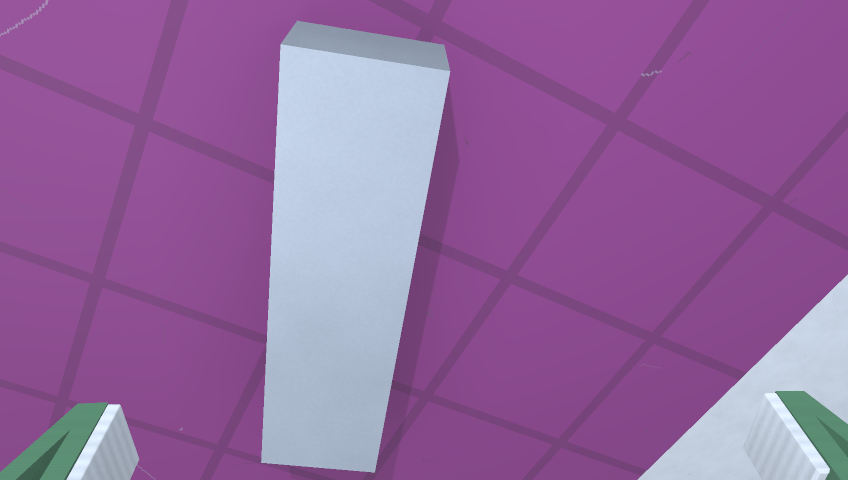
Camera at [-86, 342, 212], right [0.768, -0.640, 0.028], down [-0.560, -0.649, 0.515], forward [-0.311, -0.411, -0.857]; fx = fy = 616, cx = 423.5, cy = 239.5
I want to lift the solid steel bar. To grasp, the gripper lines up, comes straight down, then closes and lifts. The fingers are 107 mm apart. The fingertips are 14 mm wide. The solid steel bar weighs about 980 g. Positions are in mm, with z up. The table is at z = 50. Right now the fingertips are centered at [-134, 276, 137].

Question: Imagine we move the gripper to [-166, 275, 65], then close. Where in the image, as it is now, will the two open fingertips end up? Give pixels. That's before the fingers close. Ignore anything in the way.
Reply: [159, 286] and [529, 281]

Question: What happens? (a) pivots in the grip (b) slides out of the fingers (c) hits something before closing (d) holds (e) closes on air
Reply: d
